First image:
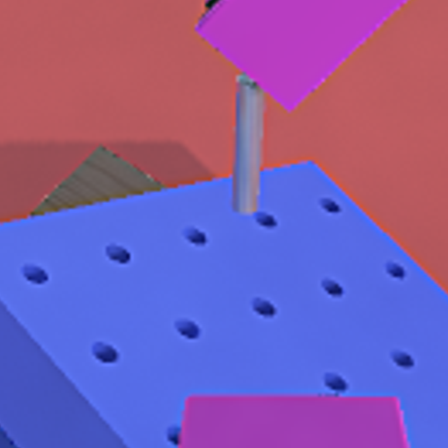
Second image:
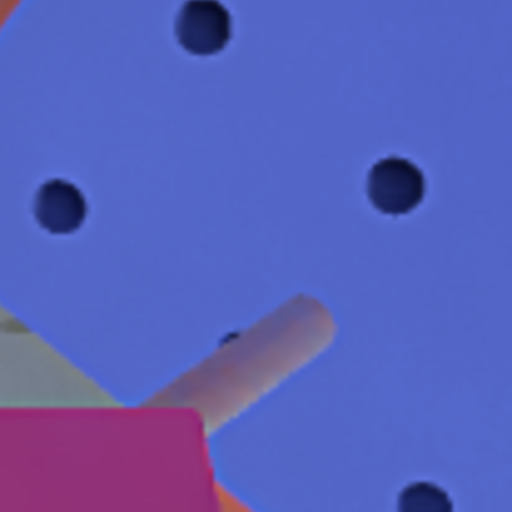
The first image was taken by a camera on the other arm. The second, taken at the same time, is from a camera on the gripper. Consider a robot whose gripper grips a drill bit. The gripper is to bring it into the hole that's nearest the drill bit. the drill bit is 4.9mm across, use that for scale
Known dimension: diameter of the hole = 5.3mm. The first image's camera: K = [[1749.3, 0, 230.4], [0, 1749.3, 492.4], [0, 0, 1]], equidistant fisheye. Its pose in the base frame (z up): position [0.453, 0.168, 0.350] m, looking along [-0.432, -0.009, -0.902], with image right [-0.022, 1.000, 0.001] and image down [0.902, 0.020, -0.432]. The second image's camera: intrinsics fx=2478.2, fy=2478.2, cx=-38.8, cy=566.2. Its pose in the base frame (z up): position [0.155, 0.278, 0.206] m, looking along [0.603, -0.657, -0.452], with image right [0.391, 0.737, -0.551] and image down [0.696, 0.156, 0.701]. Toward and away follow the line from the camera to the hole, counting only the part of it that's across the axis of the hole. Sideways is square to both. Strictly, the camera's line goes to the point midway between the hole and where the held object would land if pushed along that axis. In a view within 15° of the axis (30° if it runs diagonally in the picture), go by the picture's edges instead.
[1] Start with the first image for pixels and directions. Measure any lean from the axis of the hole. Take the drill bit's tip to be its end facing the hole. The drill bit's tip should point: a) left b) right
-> a
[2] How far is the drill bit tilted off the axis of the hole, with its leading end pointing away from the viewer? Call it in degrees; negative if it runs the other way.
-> 8.5
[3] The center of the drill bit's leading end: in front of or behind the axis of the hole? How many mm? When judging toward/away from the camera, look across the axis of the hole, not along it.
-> 1.7 mm in front
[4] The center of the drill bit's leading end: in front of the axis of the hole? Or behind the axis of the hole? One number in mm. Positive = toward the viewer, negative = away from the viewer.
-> 1.7
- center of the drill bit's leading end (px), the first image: (244, 208)
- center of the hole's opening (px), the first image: (187, 328)
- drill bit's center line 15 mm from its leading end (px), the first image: (248, 140)
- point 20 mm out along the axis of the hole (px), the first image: (229, 251)
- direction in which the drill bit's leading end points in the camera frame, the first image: [-0.04, 0.70, 0.72]
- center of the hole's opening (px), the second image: (395, 186)
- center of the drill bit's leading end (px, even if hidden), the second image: (311, 320)
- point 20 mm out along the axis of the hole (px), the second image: (355, 259)
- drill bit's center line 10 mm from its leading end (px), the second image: (241, 371)
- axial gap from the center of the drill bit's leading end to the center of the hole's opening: 30.8 mm
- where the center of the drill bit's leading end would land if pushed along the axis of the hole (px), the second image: (377, 201)
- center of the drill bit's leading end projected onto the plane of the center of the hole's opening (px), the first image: (179, 329)
